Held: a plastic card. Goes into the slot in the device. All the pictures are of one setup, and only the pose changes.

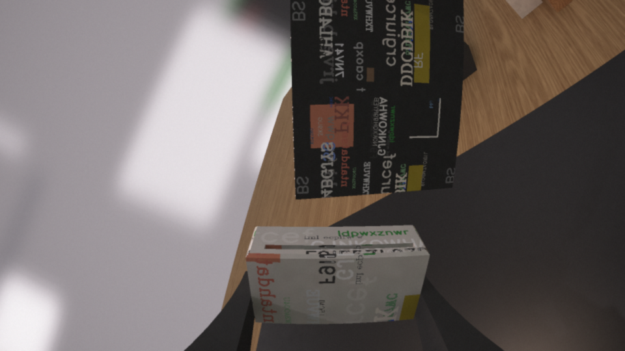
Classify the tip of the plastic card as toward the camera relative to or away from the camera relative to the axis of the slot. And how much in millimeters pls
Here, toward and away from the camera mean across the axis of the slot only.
Toward, 3.0 mm

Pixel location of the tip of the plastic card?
(380, 193)

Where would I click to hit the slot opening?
(341, 247)

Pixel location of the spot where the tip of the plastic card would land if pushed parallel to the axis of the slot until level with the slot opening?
(373, 254)

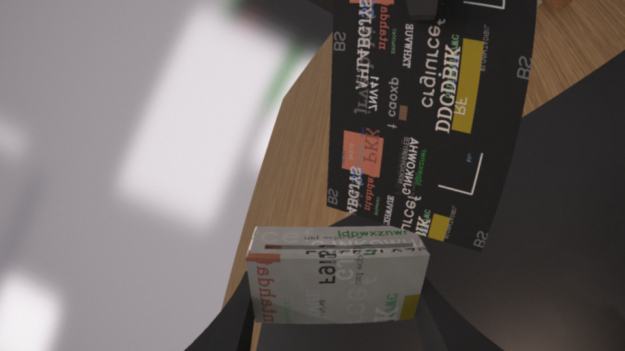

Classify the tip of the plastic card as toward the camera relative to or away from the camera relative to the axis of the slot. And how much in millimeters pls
Toward, 6.7 mm

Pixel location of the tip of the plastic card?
(401, 228)

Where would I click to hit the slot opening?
(341, 247)

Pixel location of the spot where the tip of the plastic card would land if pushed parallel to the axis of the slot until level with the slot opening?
(395, 263)

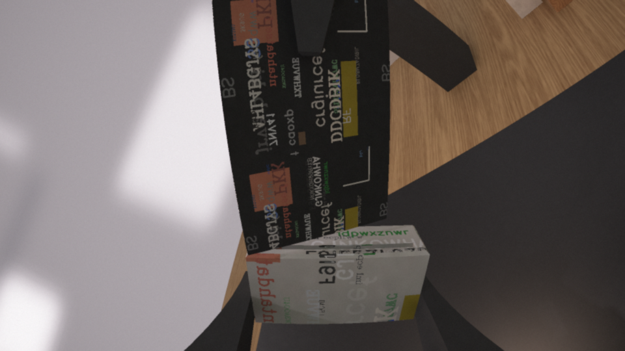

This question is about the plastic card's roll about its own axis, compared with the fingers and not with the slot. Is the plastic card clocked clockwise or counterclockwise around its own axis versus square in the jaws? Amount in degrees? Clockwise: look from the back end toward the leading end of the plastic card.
Counterclockwise, 24 degrees

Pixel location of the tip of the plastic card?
(321, 236)

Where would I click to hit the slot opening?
(341, 247)

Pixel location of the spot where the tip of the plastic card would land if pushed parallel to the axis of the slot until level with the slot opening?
(321, 246)

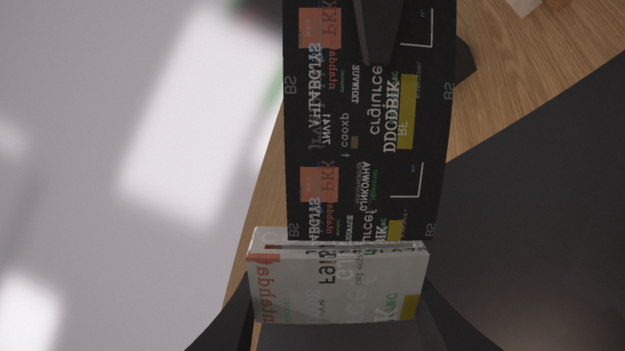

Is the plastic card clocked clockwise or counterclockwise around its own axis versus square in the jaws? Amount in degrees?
Clockwise, 10 degrees

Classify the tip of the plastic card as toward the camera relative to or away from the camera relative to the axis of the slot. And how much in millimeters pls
Away, 2.0 mm

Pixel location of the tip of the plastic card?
(361, 241)

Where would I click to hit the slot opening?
(341, 247)

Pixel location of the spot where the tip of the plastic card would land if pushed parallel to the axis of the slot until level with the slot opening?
(361, 245)

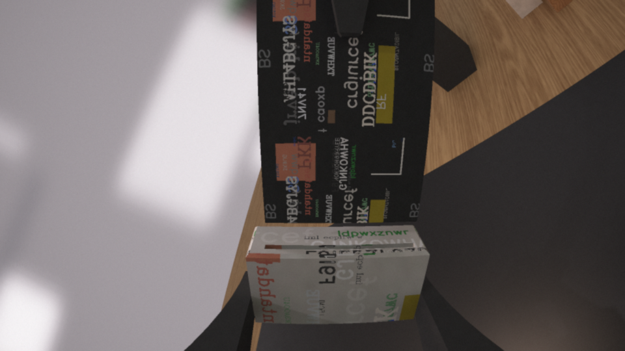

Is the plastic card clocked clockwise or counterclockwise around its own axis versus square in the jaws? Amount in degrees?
0 degrees

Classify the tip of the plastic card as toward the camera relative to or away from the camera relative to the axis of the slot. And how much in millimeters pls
0.0 mm

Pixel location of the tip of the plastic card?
(342, 222)

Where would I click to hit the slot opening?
(341, 247)

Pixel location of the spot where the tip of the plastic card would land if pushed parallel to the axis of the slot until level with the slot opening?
(341, 247)

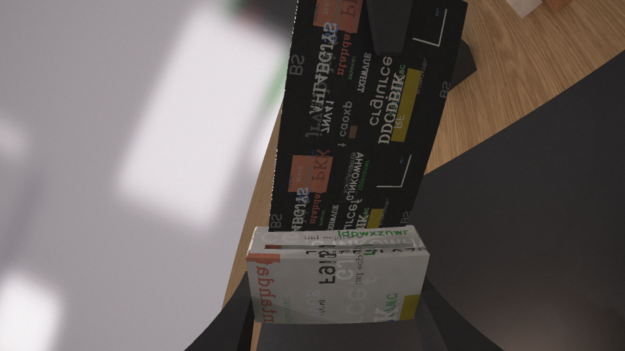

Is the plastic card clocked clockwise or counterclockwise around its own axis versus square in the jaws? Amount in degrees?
Counterclockwise, 15 degrees

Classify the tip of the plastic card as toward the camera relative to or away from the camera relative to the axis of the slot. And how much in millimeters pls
Away, 2.5 mm

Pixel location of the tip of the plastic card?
(342, 229)

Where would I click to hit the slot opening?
(341, 247)

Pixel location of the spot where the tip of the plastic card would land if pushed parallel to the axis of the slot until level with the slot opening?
(341, 243)

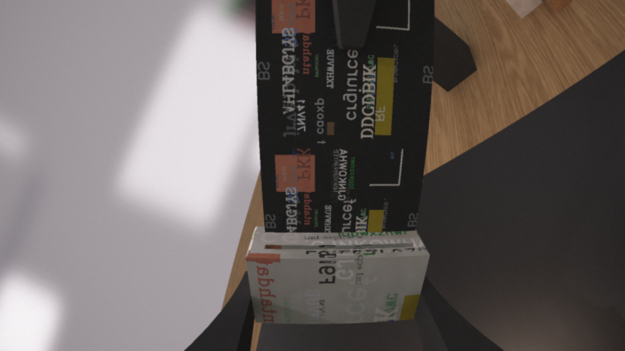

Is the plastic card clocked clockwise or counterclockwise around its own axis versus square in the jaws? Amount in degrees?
Clockwise, 6 degrees

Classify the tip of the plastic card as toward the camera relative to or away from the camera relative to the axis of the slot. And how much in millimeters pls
Toward, 0.3 mm

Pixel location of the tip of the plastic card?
(341, 232)

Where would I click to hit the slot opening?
(341, 247)

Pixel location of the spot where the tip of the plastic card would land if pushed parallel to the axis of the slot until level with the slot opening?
(340, 247)

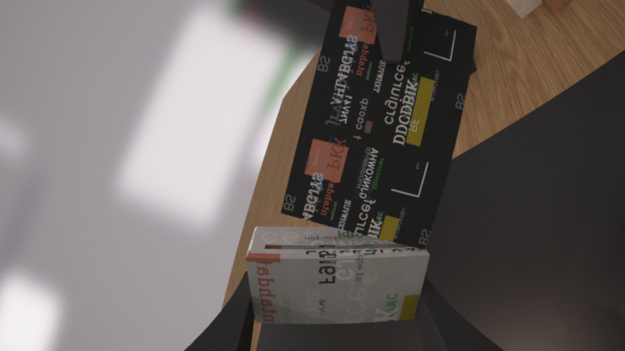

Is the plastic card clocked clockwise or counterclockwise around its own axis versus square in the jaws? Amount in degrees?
Counterclockwise, 22 degrees

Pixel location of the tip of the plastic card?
(353, 232)

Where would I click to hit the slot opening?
(341, 247)

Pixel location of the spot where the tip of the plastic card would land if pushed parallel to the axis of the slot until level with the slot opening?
(352, 246)
